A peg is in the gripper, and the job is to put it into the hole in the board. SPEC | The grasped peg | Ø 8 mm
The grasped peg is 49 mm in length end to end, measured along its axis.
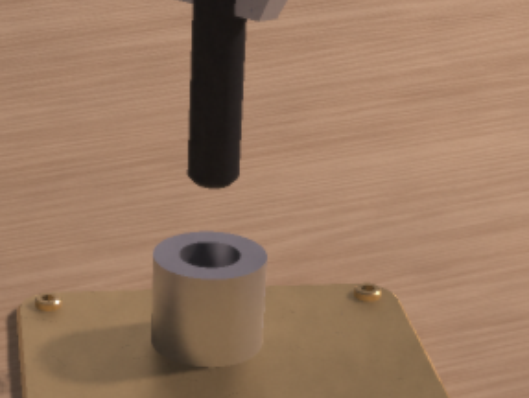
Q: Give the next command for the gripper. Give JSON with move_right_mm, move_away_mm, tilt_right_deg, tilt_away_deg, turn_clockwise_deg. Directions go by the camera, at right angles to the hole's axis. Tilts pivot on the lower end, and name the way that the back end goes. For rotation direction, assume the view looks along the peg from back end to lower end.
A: {"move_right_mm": 0.0, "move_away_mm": 0.0, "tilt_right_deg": 0, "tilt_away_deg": 0, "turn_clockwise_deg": 0}
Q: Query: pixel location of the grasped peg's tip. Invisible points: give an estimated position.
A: x=213, y=181
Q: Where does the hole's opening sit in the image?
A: x=209, y=254
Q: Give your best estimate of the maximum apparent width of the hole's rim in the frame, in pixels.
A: 62
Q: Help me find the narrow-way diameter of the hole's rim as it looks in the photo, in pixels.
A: 26
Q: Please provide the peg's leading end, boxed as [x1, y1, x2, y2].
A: [194, 174, 231, 188]
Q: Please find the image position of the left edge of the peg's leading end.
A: x=194, y=181
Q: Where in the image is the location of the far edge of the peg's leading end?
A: x=213, y=174
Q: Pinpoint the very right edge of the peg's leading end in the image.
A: x=231, y=182
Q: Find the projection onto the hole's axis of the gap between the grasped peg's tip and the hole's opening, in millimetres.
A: 12.5
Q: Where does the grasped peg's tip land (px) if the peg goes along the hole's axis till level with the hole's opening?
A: x=210, y=254
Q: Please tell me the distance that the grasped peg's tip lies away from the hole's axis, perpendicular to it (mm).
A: 0.0
